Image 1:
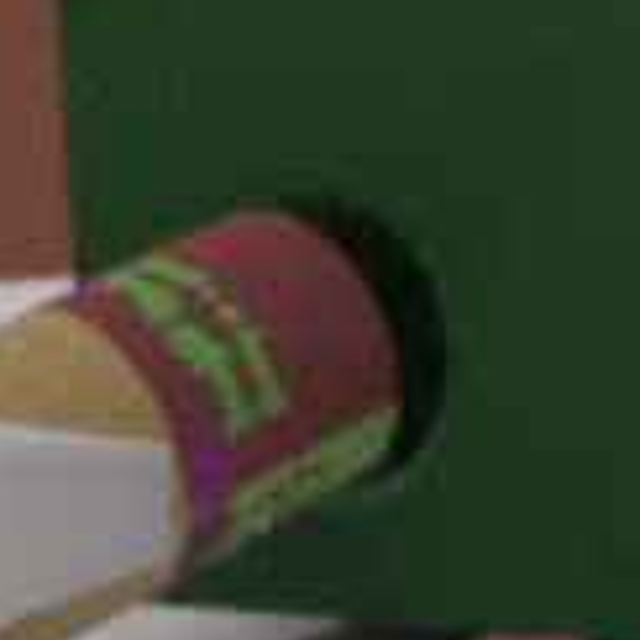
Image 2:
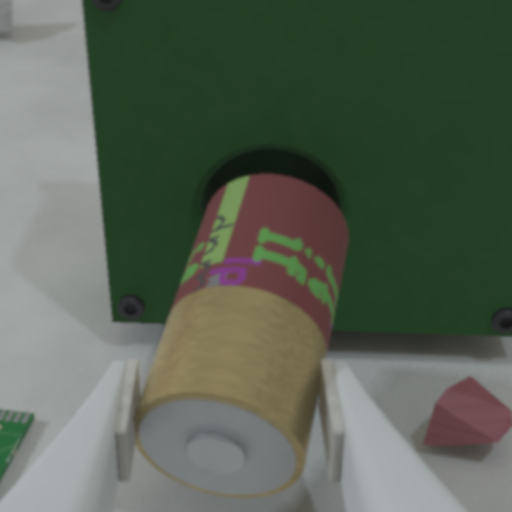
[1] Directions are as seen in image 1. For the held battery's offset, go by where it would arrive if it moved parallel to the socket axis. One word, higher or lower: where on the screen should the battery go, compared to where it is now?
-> lower
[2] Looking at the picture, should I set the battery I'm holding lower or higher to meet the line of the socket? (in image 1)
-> lower
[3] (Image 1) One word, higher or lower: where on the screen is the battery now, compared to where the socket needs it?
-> higher
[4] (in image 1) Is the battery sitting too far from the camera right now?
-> No
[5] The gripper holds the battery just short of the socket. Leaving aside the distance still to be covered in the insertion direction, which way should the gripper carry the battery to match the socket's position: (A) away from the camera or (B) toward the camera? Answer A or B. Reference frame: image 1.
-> A
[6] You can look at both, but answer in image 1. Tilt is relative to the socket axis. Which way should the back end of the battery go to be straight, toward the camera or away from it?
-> Toward the camera, by 10.5°.
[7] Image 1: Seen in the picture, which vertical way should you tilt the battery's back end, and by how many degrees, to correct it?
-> Up, 12.1°
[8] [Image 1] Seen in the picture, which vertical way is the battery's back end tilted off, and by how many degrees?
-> Down, 12.1°
